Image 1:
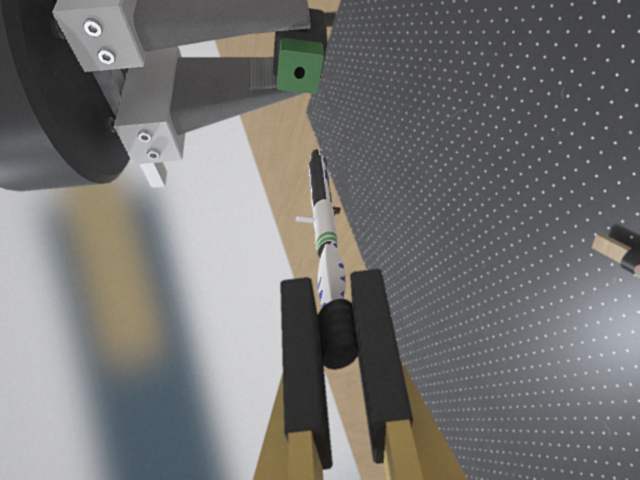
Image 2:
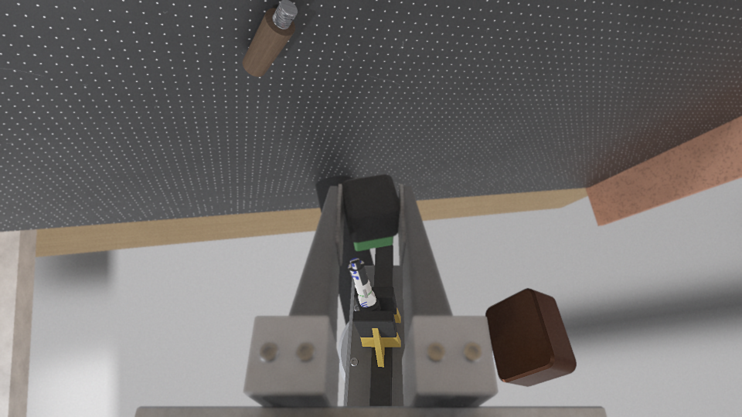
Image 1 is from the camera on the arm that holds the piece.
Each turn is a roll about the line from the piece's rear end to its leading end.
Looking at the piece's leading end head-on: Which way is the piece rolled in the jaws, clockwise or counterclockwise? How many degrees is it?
Counterclockwise, 19°

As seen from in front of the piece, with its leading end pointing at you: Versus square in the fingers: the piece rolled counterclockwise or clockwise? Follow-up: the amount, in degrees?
Counterclockwise, 19°

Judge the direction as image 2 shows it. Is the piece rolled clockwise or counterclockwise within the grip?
Counterclockwise
